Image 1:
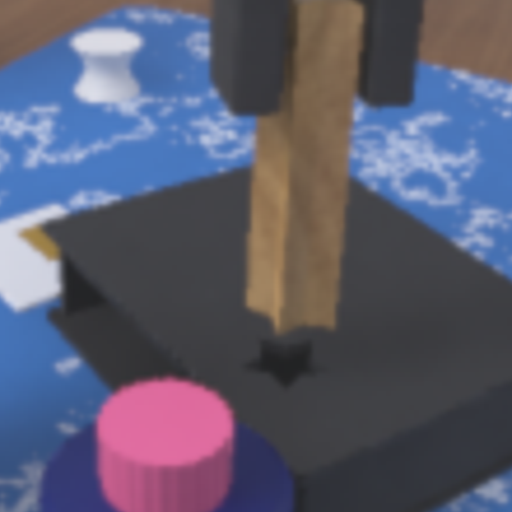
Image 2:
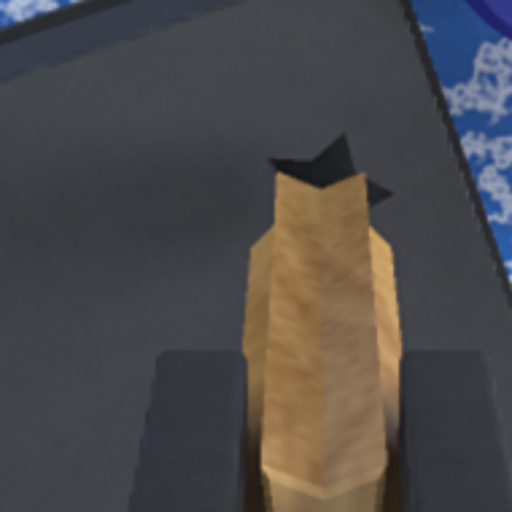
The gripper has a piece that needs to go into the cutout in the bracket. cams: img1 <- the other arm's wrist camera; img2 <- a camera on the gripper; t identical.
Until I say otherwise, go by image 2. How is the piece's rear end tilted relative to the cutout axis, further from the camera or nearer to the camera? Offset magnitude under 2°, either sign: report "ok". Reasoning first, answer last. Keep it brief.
Leading end at (320, 225)
50 mm back along its center line: (323, 447)
If it were straight, that would be at (319, 447)
The difference has a component of 0.0 px nearer to the camera
At about 9.09 px/mm, that's 0.0 / 9.09 = 0.0 mm
Its rear end leans asin(0.0 / 50) = 0° that way
=> ok
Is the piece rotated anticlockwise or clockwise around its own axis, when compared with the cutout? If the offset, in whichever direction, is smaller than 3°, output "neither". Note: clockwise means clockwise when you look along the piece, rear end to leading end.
Clockwise
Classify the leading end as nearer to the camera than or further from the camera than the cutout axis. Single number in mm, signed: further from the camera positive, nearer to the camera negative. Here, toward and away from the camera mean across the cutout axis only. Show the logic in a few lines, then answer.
Image 2: leading end at (320, 225), cutout at (324, 195)
Image 1: leading end at (294, 312), cutout at (285, 361)
Let g be the gap along the axis, d the offset away from image 2's camera, and s the offset to the right in image 2
s ≈ -0.4 mm
In image 2 it looks 3.8 mm out along the axis: 0.41 g + 0.91 d = 3.8
In image 1 it looks 9.7 mm out along the axis: 0.8 g + 0.56 d - 0.19 s = 9.7
Solving: g = 13.3 mm, d = -1.8 mm
=> -1.8
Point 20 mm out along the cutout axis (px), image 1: (292, 278)
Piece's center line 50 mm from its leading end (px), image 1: (311, 73)
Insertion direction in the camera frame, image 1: [-0.06, 0.84, 0.54]
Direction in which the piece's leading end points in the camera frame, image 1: [-0.05, 0.84, 0.54]
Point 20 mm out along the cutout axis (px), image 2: (324, 262)
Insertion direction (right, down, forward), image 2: [0.00, -0.26, 0.96]
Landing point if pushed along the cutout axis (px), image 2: (321, 182)
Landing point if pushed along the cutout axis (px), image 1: (290, 366)
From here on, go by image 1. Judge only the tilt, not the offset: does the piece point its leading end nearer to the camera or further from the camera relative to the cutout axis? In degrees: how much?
0°
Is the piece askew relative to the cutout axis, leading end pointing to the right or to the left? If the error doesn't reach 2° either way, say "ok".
ok
